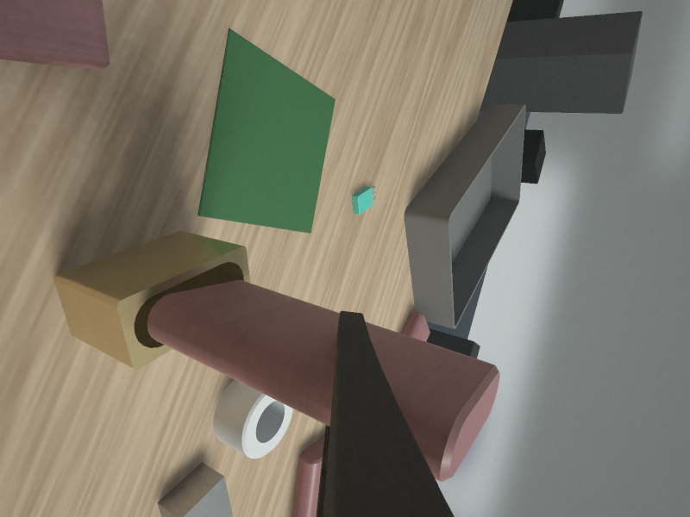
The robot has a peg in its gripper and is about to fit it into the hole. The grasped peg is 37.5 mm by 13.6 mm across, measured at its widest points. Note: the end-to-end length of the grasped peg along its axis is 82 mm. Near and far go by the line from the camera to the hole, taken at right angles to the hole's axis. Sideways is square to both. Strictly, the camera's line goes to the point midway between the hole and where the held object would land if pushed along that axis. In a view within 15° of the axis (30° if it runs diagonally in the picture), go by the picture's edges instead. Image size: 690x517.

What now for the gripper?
Roll the peg 14° counterclockwise, as seen from its back end. Move the peg 0.09 cm up in the image and 0.14 cm closer to the camera. Then guide it straight in.
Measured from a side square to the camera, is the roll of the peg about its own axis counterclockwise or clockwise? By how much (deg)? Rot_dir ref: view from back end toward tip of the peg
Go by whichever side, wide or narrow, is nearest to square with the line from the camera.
Counterclockwise, 28°
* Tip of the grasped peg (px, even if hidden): (202, 307)
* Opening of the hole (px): (195, 301)
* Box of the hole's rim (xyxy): [134, 262, 243, 347]
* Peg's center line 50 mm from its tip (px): (344, 364)
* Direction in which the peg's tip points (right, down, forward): [-0.84, -0.22, 0.49]
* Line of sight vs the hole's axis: 43°
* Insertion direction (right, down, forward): [-0.84, -0.19, 0.51]
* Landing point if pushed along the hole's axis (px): (197, 305)
